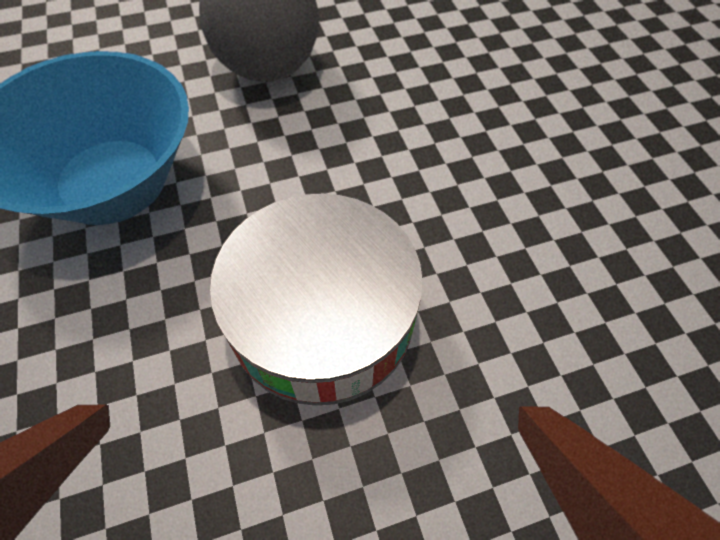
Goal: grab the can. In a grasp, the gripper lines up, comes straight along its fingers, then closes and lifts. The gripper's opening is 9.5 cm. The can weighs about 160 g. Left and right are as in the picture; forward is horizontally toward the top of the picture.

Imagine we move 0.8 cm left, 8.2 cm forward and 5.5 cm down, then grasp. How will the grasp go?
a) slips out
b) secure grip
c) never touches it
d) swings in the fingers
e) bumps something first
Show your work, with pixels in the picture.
Open fingertips: [197, 247] and [431, 248]
Their height above the table: 4.0 cm
Way in: clear.
Between the pads: nothing. They close 0.3 cm short of it.
Answer: c
